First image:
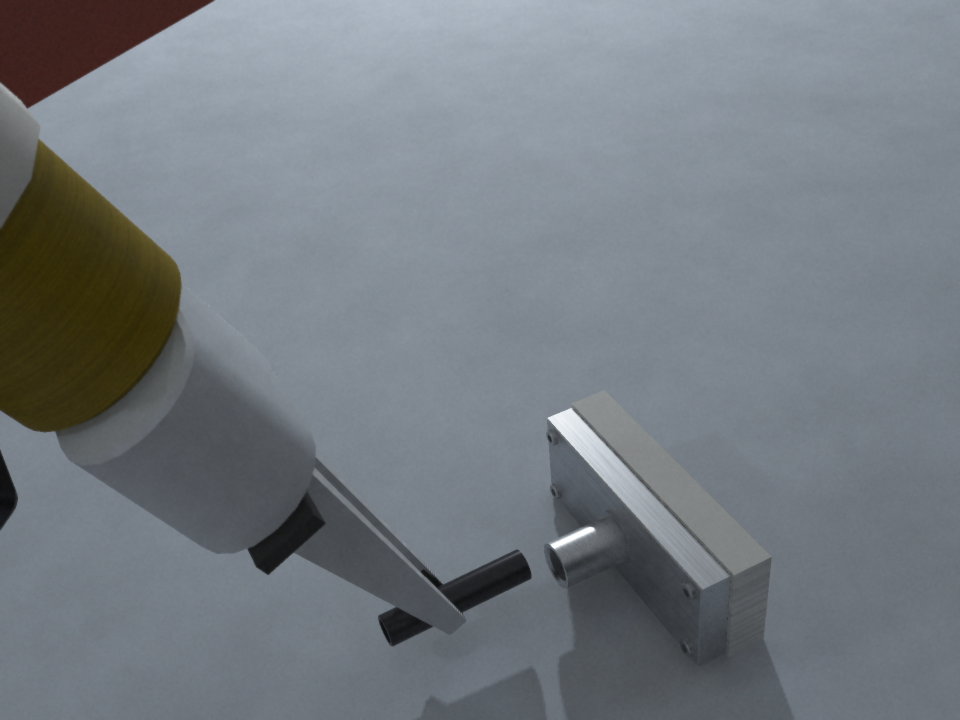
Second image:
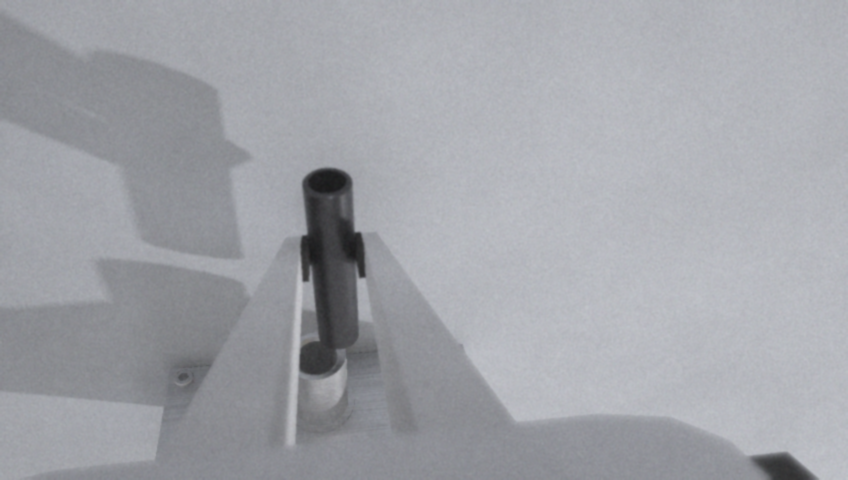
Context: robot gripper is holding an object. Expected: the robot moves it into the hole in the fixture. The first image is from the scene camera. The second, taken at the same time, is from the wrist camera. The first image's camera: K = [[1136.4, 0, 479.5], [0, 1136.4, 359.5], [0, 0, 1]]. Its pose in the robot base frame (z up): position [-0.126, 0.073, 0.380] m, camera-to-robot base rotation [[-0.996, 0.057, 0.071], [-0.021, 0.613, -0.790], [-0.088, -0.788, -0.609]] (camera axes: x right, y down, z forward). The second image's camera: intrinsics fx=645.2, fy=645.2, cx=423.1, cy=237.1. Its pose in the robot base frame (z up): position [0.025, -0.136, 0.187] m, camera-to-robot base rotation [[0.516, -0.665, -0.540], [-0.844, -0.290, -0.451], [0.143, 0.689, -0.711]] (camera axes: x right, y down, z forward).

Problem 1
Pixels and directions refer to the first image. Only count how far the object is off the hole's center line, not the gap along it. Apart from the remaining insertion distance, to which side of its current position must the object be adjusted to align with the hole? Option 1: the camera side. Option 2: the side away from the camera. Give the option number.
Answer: 1

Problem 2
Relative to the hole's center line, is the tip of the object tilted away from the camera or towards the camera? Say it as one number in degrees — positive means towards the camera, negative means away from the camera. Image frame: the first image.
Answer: 1

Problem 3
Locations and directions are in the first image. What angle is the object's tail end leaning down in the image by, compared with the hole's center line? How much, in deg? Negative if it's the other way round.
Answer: 1

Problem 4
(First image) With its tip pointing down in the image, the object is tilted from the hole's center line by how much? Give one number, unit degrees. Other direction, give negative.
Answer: -1
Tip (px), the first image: (523, 564)
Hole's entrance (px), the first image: (555, 565)
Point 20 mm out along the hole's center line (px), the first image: (507, 588)
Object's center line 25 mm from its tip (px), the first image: (462, 593)
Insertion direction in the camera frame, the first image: [0.89, -0.34, 0.31]
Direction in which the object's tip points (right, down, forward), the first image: [0.88, -0.36, 0.31]
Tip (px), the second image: (338, 333)
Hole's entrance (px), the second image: (316, 355)
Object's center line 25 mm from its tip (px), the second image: (334, 273)
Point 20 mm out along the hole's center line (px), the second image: (312, 312)
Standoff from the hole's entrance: 9.6 mm
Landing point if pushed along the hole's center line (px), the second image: (339, 353)
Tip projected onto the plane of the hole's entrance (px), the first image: (546, 553)

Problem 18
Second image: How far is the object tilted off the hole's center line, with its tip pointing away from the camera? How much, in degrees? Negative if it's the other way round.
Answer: -1
